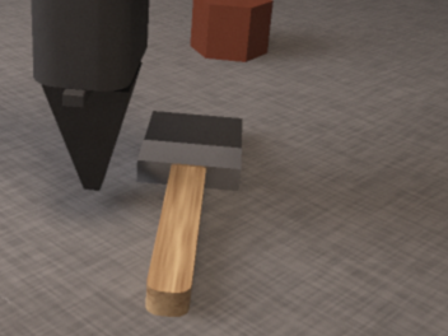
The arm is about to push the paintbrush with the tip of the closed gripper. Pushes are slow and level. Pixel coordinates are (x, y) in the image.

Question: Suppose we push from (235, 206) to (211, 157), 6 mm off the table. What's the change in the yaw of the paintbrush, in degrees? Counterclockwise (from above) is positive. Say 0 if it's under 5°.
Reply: 9
